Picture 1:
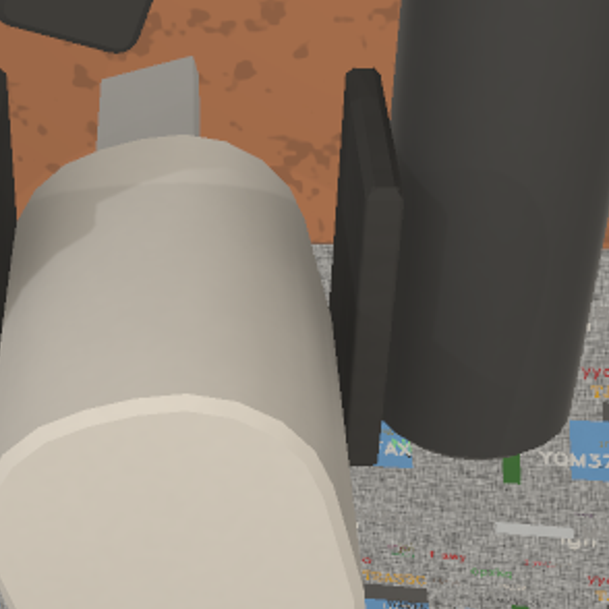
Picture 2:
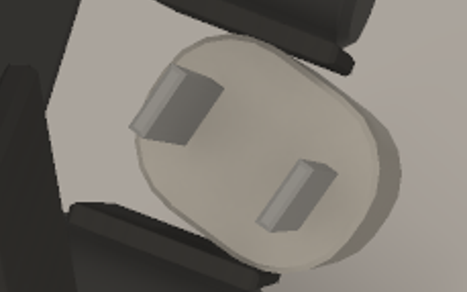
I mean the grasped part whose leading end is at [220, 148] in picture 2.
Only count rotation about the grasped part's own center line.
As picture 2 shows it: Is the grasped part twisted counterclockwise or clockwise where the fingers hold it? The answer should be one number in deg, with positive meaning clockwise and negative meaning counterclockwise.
16
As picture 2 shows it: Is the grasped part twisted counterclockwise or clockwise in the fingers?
Clockwise
